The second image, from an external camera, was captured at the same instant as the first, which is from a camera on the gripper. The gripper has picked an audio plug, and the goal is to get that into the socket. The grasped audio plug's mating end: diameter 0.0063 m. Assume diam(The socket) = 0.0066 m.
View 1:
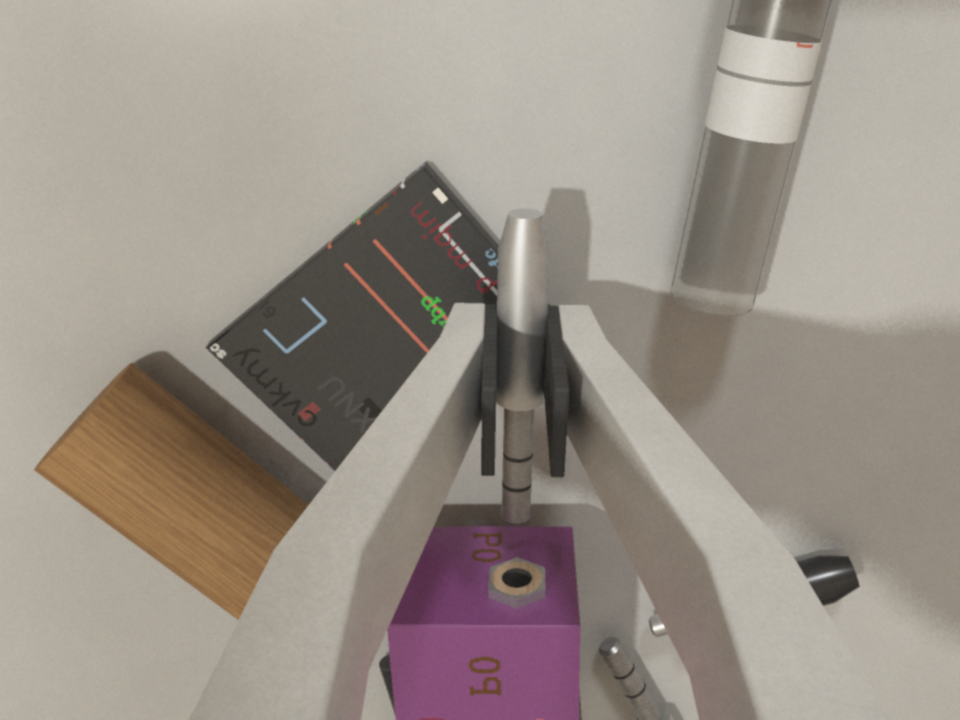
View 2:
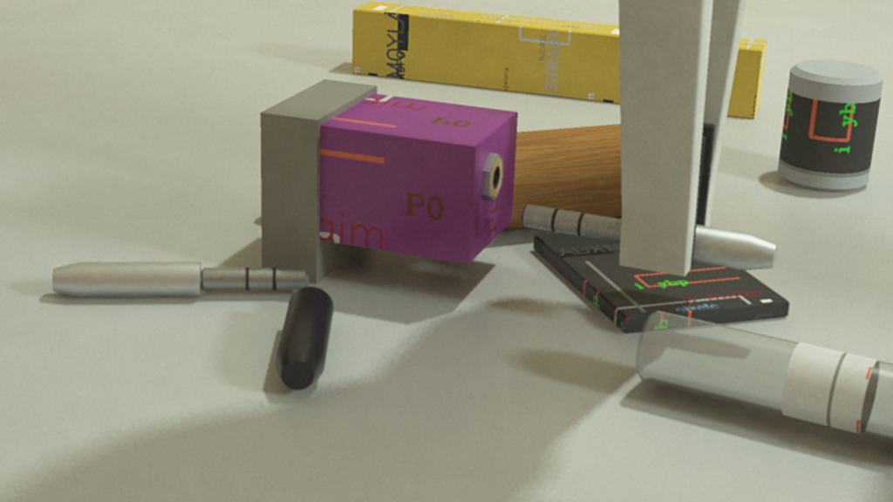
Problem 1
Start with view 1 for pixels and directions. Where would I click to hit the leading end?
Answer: (515, 518)
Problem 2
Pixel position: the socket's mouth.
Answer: (516, 577)
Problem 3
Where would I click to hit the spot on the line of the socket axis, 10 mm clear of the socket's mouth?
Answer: (516, 540)
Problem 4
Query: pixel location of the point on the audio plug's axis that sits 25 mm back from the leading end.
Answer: (518, 420)
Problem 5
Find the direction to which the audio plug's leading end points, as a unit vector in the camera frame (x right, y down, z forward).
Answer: [-0.01, 0.90, 0.45]
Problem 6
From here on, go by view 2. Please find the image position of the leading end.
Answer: (523, 214)
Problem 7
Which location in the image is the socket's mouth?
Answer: (496, 177)
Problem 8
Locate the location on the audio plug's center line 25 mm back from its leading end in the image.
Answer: (610, 229)
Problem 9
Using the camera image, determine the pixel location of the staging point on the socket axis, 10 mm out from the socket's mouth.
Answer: (530, 182)
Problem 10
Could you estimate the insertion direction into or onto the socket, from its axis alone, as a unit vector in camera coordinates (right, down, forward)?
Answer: [-0.94, -0.15, 0.30]
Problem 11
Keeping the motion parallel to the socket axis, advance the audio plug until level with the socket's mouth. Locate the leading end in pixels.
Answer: (494, 210)
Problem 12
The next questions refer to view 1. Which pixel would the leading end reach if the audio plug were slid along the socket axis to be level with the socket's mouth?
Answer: (516, 549)
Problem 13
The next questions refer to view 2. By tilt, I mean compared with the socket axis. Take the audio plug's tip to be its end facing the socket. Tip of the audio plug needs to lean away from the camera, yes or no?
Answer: No
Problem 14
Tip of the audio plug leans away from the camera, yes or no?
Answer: Yes
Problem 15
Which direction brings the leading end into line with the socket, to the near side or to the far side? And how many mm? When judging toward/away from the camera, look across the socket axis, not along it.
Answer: 3 mm to the near side
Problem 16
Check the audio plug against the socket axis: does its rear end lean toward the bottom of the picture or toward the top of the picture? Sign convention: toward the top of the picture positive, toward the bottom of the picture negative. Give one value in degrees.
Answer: -1
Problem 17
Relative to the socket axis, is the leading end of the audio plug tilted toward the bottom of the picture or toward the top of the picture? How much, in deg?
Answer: 1° up
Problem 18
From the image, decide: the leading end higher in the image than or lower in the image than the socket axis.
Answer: Lower
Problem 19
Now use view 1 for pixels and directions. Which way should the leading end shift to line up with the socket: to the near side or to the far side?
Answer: Near side
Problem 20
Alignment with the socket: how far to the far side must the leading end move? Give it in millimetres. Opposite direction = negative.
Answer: -10
